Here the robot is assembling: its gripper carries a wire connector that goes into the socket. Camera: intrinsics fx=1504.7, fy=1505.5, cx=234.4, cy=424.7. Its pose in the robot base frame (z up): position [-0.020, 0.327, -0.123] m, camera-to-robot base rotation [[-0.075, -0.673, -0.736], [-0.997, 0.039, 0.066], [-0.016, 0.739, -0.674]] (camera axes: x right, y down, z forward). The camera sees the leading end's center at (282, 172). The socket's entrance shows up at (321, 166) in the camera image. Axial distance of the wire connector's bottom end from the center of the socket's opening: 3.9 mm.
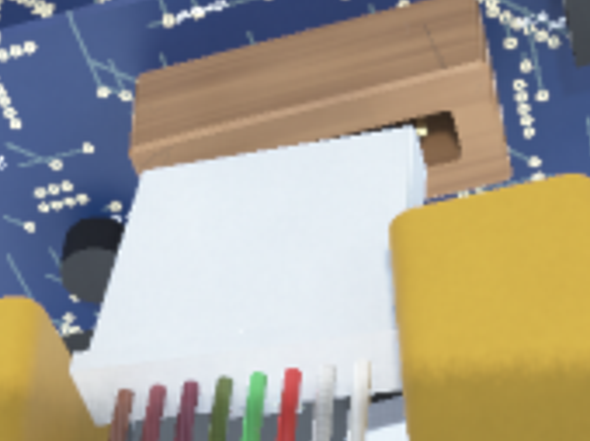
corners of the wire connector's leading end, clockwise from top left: (140, 169), (415, 123), (427, 175), (160, 217)
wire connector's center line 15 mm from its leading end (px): (259, 291)
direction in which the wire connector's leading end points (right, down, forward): [0.14, -0.71, 0.69]
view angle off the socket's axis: 38°
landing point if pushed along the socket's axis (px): (282, 142)
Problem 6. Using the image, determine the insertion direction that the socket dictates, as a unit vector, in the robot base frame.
[0.00, 0.00, -1.00]
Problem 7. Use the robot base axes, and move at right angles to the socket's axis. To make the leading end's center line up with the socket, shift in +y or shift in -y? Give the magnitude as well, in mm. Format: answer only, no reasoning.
3 mm -y
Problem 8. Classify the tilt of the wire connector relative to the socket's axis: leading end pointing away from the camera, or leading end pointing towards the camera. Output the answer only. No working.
away
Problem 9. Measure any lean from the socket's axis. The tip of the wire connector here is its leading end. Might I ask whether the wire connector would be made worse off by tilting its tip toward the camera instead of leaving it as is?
No
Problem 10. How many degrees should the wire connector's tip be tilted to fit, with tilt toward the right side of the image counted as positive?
-7°
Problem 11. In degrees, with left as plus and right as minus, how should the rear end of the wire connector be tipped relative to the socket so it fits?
-7°
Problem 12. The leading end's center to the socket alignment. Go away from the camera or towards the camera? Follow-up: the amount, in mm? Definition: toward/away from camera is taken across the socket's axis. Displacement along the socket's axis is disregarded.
3 mm away
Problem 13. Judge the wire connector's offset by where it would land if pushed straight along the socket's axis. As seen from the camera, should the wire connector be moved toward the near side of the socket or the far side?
far
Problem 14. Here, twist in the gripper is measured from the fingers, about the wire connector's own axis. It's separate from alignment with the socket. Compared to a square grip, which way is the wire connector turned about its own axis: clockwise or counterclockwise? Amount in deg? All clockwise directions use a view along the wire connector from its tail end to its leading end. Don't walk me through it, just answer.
0°
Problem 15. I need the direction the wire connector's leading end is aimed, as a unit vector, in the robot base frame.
[-0.04, -0.12, -0.99]
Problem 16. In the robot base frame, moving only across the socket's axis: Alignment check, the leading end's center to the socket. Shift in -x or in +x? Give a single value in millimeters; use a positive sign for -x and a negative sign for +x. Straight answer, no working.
3
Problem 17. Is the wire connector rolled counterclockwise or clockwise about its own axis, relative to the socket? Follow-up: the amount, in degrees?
1° clockwise
